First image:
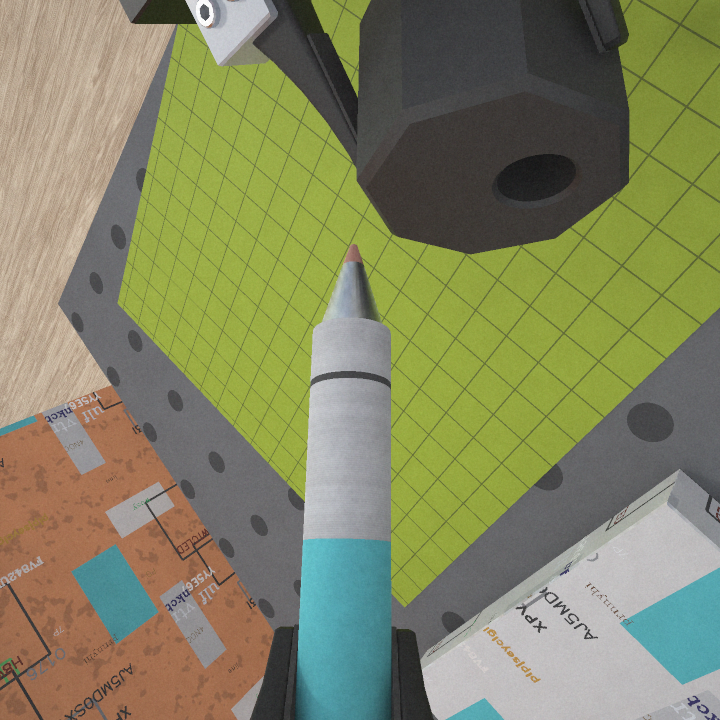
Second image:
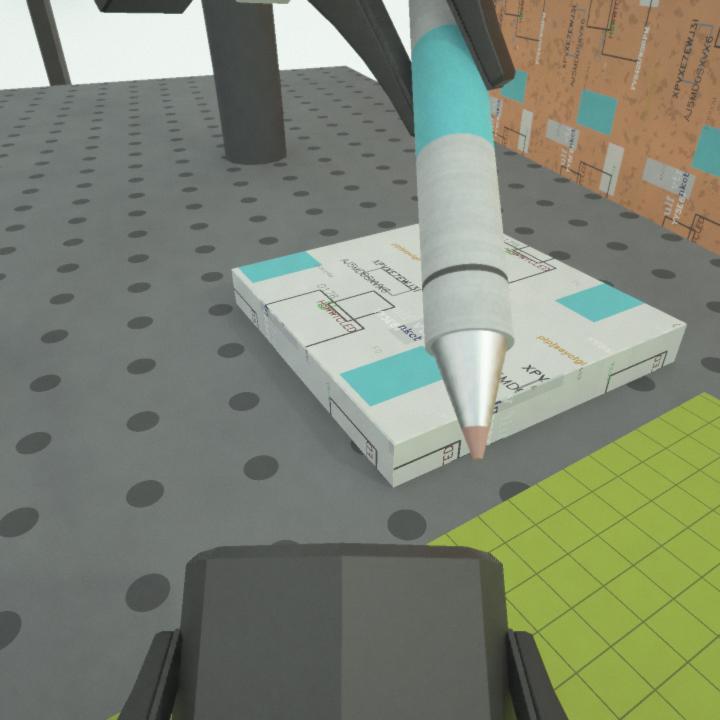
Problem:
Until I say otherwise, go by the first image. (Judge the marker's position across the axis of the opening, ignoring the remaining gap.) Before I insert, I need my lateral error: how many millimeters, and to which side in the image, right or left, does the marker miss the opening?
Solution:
29.7 mm, left
